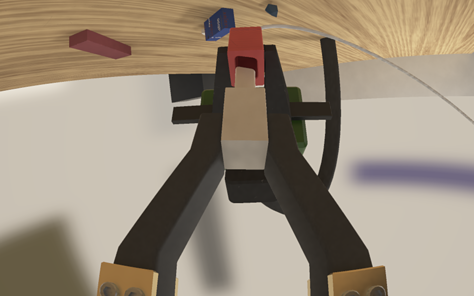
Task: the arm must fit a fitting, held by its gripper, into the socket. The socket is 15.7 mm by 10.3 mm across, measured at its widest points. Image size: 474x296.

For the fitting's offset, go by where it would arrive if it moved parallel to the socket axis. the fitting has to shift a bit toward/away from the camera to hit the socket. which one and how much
toward, 4.5 mm
